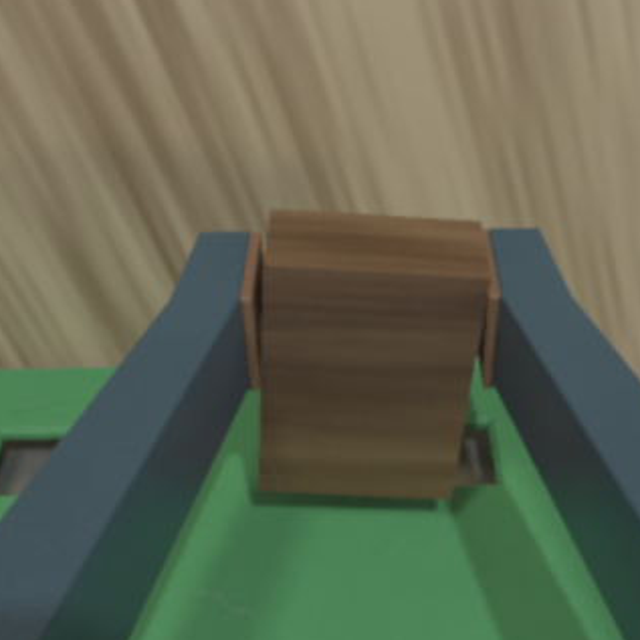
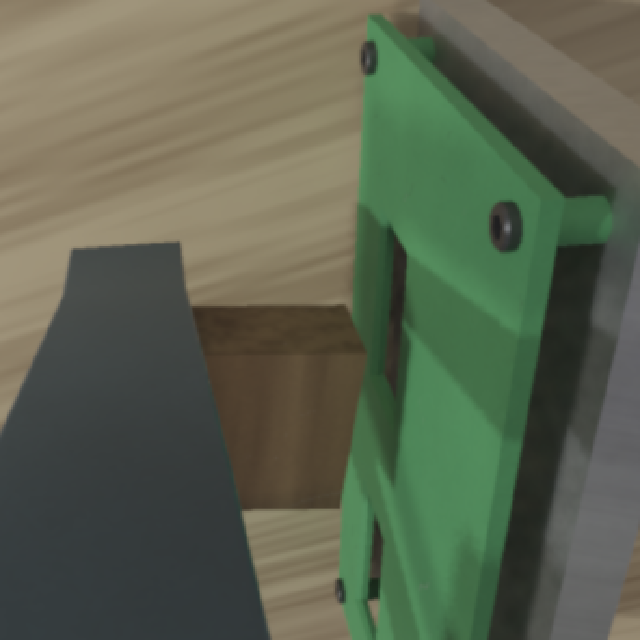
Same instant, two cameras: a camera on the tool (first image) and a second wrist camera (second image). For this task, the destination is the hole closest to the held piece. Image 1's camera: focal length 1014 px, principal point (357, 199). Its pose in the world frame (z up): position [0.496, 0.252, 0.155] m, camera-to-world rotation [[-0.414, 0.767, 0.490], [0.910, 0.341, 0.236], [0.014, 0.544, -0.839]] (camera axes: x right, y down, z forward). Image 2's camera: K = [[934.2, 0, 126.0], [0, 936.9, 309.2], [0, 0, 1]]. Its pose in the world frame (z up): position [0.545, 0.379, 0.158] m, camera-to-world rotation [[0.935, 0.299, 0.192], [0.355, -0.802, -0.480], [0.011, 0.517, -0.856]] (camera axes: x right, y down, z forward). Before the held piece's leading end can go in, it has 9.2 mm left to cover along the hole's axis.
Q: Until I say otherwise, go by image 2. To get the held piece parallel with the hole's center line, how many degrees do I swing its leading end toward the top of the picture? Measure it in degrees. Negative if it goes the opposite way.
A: 3
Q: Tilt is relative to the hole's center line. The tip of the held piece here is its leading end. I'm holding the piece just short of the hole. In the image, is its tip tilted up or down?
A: Down
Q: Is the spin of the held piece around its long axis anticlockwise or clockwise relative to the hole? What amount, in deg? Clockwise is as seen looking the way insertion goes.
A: Clockwise, 1°
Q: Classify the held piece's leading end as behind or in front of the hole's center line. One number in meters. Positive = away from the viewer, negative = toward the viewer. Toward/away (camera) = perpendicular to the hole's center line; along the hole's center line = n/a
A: -0.004
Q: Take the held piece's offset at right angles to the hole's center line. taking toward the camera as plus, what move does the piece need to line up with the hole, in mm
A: -4 mm
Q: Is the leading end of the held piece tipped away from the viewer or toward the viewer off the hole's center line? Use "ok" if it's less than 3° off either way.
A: Away
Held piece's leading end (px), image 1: (354, 462)
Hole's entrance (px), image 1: (404, 451)
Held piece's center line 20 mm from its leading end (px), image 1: (363, 374)
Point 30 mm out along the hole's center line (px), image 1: (405, 322)
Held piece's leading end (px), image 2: (342, 408)
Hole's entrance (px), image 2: (387, 321)
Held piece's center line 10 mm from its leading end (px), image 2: (281, 409)
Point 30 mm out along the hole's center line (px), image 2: (206, 335)
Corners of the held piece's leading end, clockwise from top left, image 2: (345, 304), (367, 353), (340, 509), (322, 454)
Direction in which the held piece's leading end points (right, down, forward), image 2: [1.00, -0.01, 0.03]
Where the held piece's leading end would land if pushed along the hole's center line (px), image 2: (400, 404)
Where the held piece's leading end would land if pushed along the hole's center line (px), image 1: (355, 500)
